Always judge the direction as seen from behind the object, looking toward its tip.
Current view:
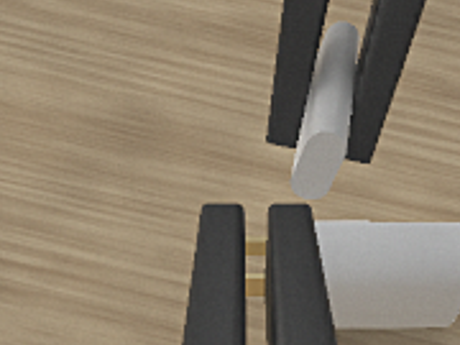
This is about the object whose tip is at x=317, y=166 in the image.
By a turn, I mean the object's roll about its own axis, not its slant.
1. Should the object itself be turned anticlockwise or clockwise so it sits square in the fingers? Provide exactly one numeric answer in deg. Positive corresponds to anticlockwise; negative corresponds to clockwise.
-9
